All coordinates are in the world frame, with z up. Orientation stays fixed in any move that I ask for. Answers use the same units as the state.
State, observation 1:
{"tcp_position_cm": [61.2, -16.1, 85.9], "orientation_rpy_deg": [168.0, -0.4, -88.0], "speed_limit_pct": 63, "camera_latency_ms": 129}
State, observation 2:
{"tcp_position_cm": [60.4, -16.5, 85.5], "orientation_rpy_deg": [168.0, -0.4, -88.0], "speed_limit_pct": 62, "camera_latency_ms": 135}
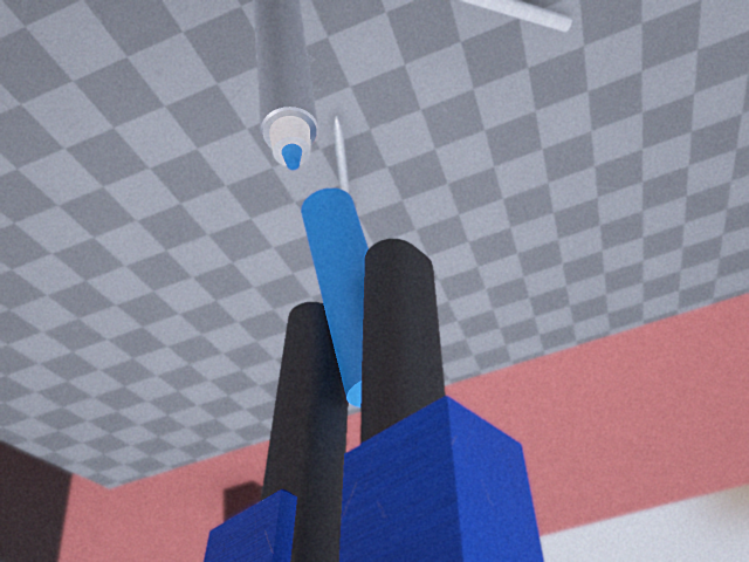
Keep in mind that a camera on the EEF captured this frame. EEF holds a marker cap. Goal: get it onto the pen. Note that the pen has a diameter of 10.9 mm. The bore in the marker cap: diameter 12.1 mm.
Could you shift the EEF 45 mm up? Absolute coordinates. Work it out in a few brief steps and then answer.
Now at [60.4, -16.5, 85.5]
Move by [0.0, 0.0, 4.5]
x: 60.4 + 0.0 = 60.4
y: -16.5 + 0.0 = -16.5
z: 85.5 + 4.5 = 90.0
Final answer: [60.4, -16.5, 90.0]
